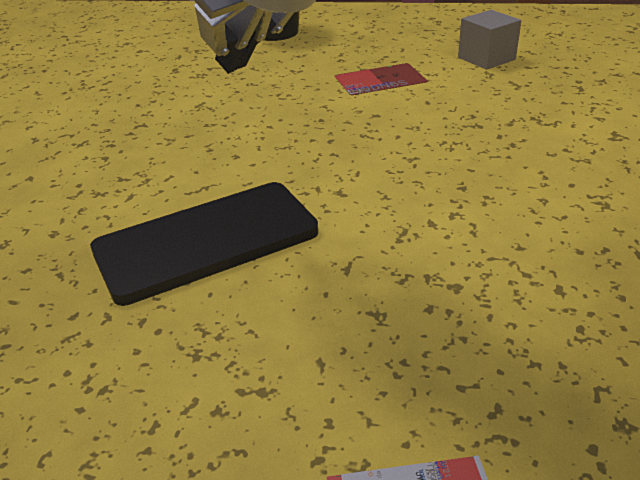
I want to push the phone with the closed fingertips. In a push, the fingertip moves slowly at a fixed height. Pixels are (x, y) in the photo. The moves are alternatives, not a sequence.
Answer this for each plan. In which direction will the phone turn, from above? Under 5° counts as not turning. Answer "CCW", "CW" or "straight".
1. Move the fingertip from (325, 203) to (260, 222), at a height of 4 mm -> straight
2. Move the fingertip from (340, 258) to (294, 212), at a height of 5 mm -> CCW
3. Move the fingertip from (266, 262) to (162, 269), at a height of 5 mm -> CW
